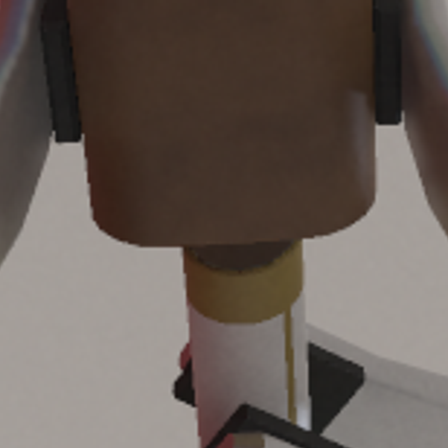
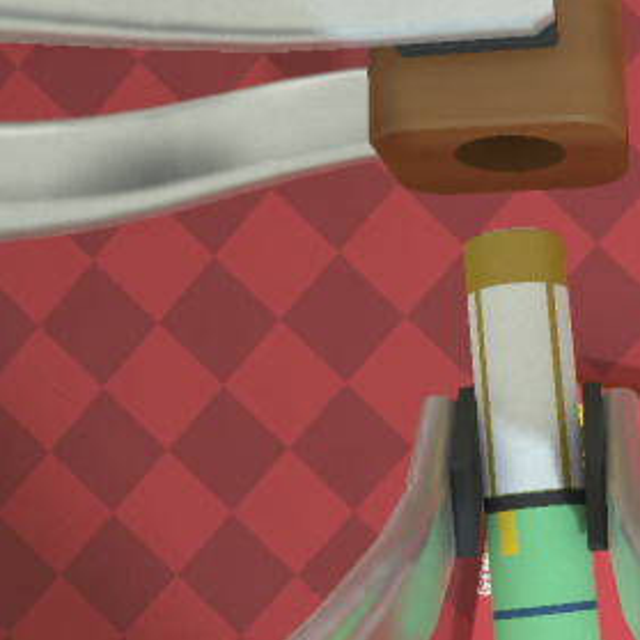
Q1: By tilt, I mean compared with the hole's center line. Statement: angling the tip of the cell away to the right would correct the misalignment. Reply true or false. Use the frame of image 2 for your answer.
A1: true
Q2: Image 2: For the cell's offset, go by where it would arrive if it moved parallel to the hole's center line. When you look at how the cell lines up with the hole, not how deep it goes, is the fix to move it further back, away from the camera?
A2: No
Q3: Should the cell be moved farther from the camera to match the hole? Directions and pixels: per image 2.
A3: No
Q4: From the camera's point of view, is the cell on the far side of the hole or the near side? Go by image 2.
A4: The far side
